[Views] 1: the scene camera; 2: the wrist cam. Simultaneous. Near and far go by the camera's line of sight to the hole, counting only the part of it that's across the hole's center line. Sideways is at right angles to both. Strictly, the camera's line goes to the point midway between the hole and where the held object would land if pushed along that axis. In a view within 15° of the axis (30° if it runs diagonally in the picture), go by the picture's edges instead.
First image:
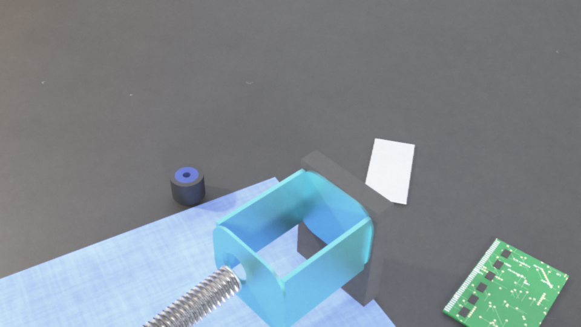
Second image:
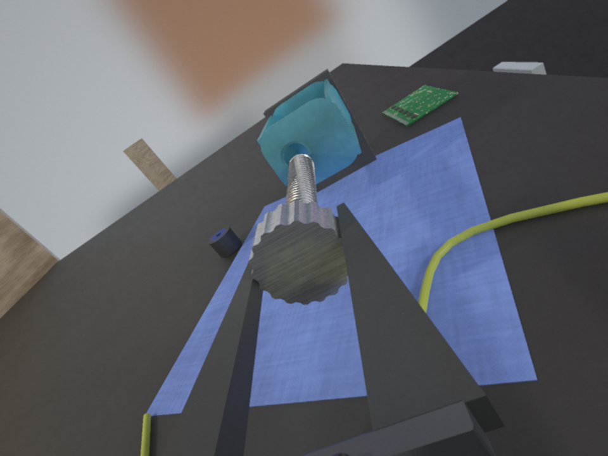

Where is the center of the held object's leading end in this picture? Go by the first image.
(232, 277)
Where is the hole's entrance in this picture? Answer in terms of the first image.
(234, 267)
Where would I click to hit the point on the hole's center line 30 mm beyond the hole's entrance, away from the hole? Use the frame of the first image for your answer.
(195, 293)
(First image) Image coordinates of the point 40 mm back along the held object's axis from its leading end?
(182, 315)
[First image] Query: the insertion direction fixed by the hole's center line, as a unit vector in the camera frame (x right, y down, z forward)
[0.73, -0.44, 0.52]
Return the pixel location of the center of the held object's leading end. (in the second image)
(301, 165)
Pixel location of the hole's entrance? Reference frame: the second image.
(296, 156)
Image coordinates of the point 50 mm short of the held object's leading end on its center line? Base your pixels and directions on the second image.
(301, 193)
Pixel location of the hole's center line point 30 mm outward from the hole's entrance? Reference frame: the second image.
(293, 171)
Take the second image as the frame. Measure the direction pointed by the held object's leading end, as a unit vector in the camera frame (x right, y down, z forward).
[0.00, -0.51, 0.86]
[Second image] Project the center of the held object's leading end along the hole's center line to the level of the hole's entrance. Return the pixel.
(301, 164)
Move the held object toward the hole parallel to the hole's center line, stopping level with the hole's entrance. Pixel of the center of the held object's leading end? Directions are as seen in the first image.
(234, 275)
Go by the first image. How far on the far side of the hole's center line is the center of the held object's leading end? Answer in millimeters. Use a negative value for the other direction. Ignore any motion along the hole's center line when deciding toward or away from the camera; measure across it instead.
6.7
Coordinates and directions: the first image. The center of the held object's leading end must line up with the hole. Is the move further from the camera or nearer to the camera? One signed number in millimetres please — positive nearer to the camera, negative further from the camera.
6.7
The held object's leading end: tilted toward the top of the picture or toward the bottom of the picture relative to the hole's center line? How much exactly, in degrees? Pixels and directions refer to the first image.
Up, 3°
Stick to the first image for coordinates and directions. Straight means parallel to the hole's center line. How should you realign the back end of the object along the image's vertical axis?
Tilt it up
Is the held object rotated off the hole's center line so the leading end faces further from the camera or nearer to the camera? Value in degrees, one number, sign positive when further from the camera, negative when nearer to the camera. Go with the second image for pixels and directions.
1
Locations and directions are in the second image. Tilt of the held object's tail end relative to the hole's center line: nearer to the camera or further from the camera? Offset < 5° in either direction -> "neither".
neither
